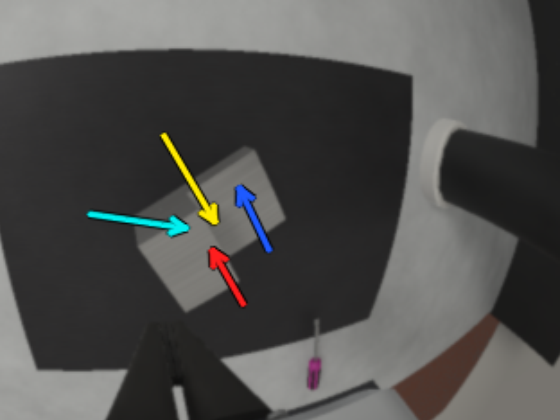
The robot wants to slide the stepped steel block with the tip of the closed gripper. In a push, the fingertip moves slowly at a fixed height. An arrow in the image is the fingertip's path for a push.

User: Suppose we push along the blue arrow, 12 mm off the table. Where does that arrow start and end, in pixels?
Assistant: From (269, 249) to (239, 188)

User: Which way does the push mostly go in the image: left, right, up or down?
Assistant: up

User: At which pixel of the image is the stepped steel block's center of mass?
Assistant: (202, 233)

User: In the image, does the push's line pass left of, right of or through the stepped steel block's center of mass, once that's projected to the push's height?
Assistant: Right of it

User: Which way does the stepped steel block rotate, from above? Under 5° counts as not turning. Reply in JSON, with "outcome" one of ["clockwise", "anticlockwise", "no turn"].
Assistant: {"outcome": "anticlockwise"}
